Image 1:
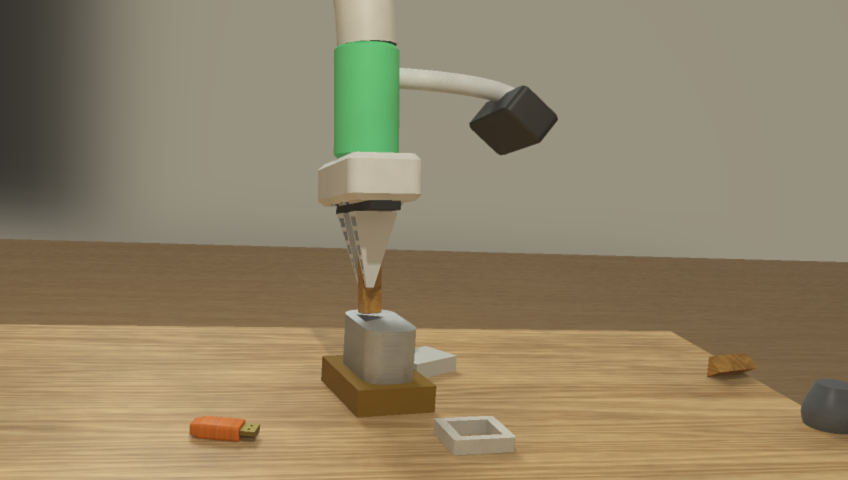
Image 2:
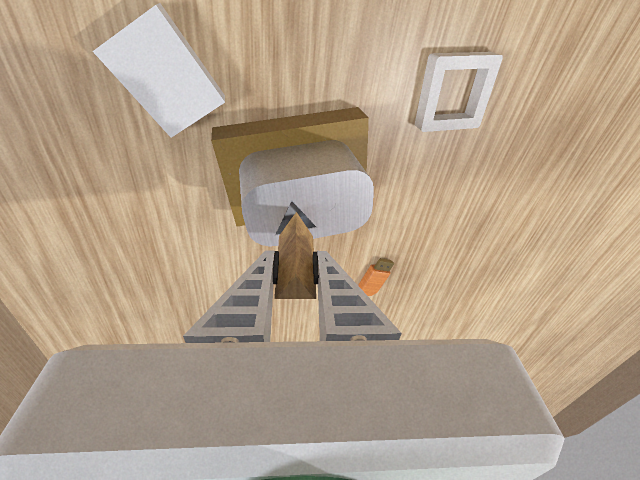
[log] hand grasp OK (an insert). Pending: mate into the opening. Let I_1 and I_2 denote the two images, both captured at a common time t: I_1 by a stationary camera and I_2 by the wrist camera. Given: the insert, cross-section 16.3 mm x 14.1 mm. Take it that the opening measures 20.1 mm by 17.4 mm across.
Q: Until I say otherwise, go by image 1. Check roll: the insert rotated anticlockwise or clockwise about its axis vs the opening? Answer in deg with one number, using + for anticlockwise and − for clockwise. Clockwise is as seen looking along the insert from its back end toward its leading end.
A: -7
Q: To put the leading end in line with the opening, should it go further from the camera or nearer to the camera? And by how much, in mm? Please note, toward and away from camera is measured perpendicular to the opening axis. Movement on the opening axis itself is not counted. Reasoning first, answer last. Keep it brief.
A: Image 1: leading end at [367, 313], opening at [369, 317]
Image 2: leading end at [296, 227], opening at [294, 221]
Let g be the gap along the axis, d the offset away from image 1's camera, and s the offset to the right in image 1
s ≈ -1.3 mm
In image 1 it looks 2.7 mm out along the axis: 0.97 g + 0.23 d = 2.7
In image 2 it looks -0.1 mm across the axis (right is positive): -0.9 d + 0.44 s = -0.1
Solving: g = 2.9 mm, d = -0.5 mm
Final answer: Further, 0.5 mm
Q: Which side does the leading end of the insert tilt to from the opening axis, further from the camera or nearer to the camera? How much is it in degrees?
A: Nearer, 9 degrees
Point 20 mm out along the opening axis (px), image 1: [370, 287]
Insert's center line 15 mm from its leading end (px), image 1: [367, 290]
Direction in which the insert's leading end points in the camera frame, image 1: [0.00, 1.00, -0.01]
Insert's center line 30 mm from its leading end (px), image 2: [295, 273]
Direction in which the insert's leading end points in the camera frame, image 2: [-0.05, -0.65, 0.76]
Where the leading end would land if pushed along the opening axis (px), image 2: [295, 224]
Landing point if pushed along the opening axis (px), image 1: [367, 317]
